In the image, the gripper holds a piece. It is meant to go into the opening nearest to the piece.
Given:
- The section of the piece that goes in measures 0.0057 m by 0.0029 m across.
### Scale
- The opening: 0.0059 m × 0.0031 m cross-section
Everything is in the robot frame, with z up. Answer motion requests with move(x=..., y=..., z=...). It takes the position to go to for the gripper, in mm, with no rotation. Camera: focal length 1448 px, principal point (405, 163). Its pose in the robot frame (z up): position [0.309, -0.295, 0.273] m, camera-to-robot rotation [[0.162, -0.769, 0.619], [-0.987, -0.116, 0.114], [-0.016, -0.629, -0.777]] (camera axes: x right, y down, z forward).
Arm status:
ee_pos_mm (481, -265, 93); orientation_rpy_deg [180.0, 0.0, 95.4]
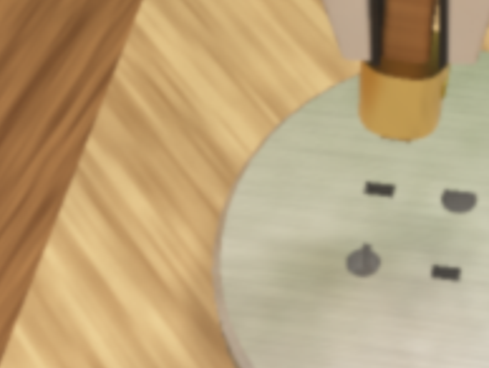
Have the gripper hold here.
move(x=481, y=-265, z=93)
